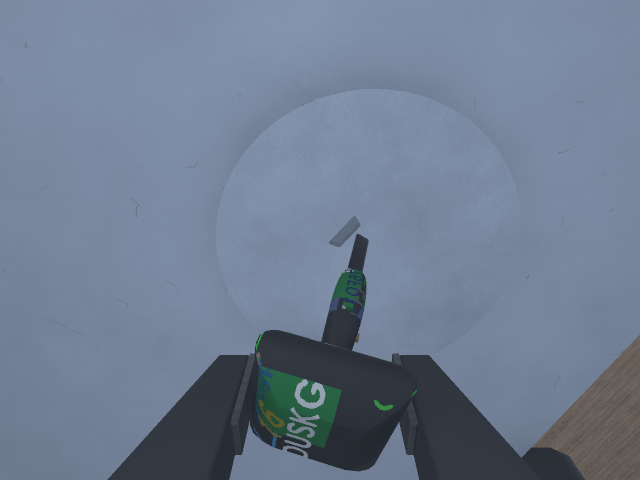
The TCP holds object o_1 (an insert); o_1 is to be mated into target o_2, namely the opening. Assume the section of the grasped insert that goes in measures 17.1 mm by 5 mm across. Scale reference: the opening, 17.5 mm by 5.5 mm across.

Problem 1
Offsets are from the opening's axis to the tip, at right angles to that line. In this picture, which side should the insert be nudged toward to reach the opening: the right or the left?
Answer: It should be nudged toward the left.
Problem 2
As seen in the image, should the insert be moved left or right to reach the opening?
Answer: Left
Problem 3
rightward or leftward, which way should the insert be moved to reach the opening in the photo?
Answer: leftward
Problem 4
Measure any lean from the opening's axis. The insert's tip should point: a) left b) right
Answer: a
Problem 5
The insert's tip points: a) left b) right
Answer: b
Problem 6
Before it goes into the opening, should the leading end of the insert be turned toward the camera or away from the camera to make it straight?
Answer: away
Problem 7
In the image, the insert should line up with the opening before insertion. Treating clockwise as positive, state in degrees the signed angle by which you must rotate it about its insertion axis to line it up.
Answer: +30°
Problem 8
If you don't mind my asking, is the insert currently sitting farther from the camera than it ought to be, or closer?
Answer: closer
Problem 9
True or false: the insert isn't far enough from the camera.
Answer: True
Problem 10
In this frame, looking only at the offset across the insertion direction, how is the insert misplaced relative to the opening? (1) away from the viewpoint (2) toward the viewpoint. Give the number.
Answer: 2
